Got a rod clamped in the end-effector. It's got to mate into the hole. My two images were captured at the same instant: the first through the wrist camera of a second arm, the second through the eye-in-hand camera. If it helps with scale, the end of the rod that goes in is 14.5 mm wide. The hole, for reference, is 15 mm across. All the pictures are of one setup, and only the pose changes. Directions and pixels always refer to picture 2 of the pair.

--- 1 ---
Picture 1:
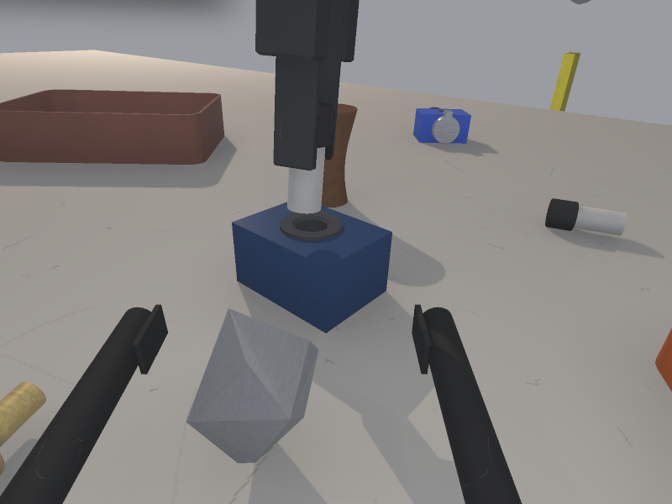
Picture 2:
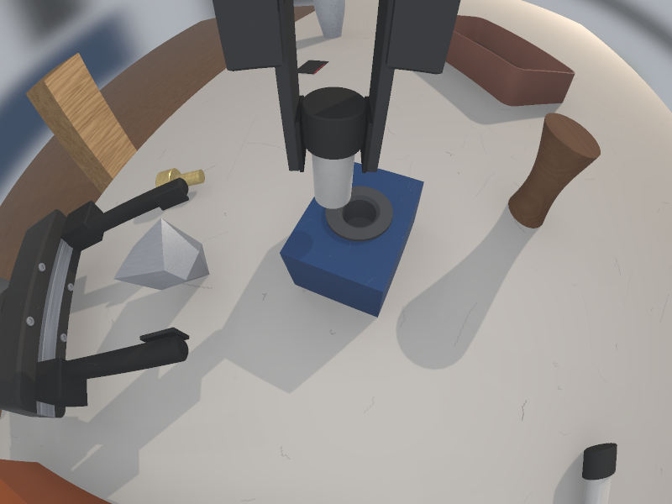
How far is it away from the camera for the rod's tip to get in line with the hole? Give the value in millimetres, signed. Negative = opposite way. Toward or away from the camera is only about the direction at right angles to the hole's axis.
0.0
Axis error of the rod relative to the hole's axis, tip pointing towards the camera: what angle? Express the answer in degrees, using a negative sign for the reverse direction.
-1.7
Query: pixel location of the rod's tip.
(332, 194)
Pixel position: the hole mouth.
(359, 210)
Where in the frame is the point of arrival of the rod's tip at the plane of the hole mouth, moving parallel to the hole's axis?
(334, 212)

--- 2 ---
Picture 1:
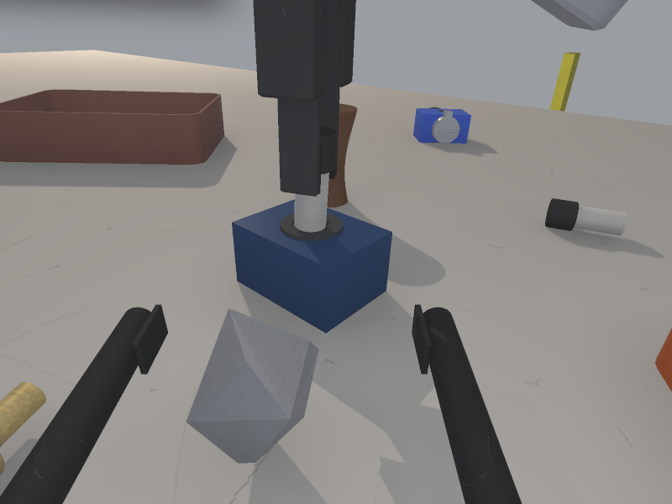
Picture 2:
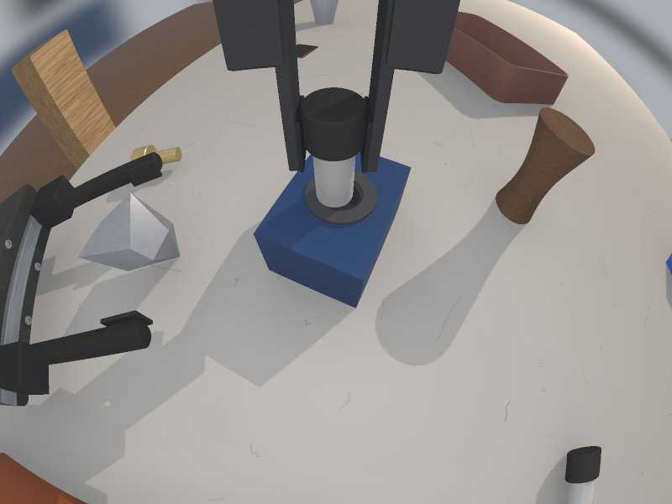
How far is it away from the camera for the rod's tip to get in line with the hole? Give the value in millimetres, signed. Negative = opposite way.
0.4
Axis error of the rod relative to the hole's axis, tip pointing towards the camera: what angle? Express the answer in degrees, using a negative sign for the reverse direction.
-2.5
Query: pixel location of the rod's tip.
(334, 192)
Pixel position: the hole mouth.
(341, 192)
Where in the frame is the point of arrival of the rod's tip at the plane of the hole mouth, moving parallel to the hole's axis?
(334, 193)

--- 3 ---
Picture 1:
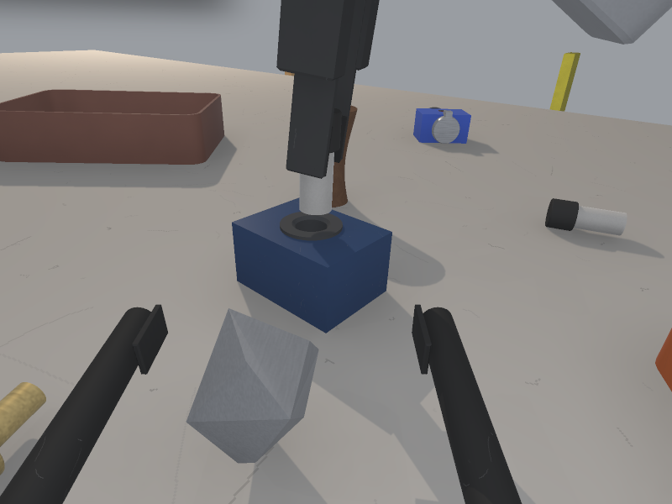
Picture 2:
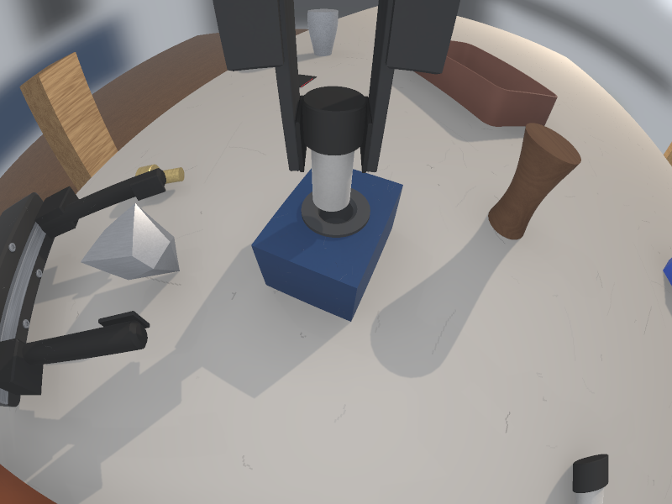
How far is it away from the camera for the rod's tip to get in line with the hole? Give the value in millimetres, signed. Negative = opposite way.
2.6
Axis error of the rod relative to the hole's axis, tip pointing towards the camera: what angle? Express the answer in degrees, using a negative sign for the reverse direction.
-0.8
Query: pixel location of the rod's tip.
(331, 198)
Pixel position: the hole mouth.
(335, 208)
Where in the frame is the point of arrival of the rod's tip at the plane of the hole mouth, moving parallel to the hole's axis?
(331, 212)

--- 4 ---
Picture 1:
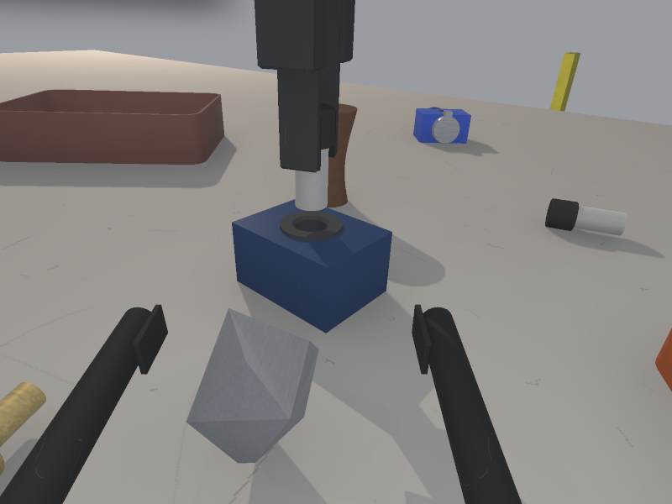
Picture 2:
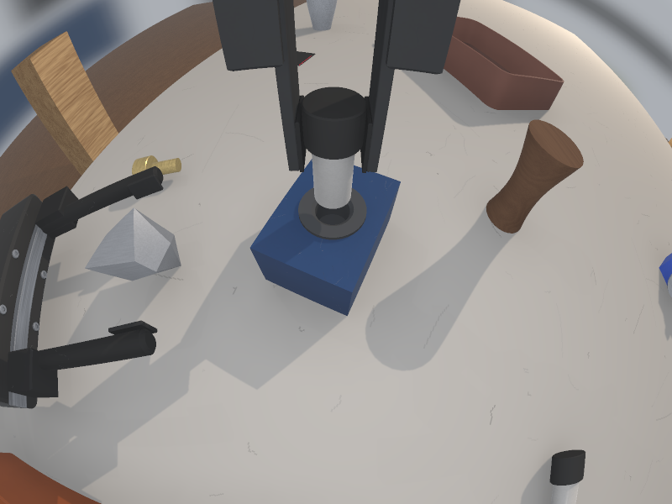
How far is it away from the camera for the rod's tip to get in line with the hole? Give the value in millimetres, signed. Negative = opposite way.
0.0
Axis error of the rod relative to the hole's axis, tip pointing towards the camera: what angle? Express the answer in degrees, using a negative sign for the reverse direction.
0.0
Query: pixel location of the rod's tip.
(332, 194)
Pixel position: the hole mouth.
(332, 208)
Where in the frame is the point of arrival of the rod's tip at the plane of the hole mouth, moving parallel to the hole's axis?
(332, 208)

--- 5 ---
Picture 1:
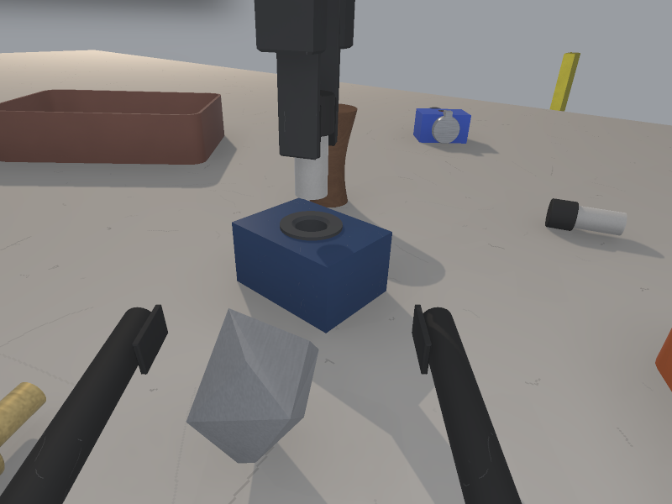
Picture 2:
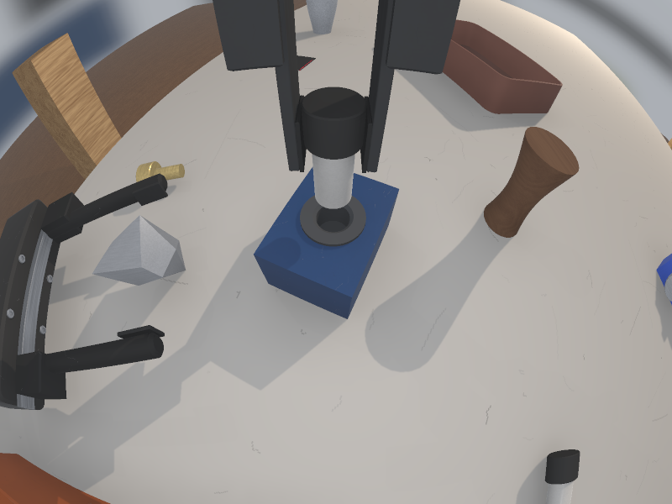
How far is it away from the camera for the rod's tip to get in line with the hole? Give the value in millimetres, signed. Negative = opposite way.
-0.1
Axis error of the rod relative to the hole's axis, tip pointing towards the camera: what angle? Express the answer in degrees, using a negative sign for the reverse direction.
0.1
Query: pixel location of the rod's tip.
(333, 194)
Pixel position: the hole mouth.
(333, 215)
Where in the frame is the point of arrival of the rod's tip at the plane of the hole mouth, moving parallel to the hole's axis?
(333, 215)

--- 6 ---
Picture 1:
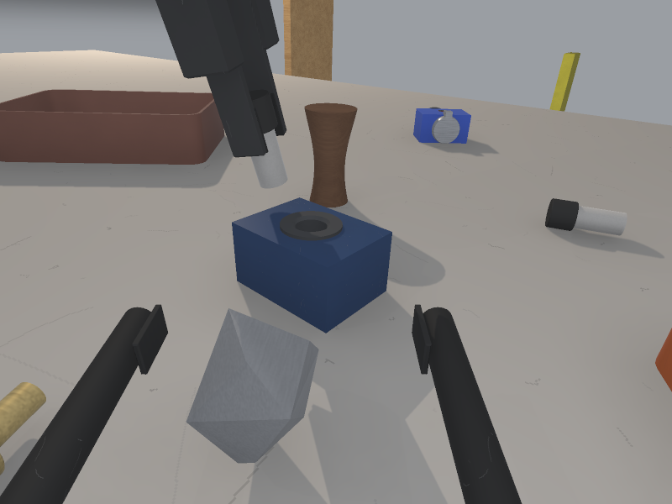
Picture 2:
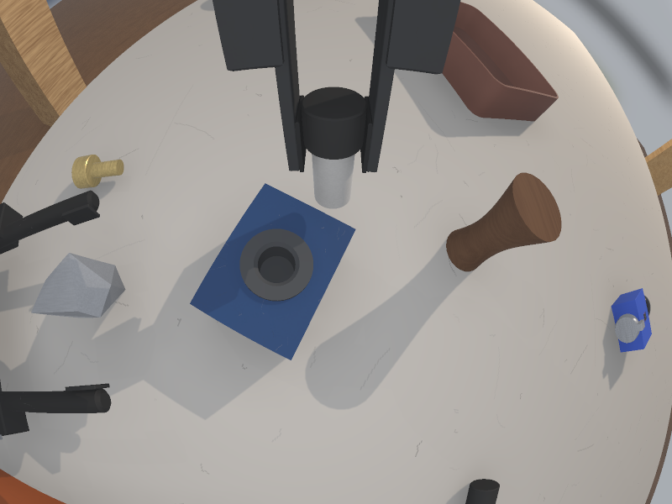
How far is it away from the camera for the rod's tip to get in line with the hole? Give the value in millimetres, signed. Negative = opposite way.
-29.5
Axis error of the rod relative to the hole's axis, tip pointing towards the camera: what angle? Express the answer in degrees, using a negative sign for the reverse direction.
8.6
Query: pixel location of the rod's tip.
(332, 194)
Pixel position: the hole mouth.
(276, 263)
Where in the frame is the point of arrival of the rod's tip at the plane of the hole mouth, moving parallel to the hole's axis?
(328, 205)
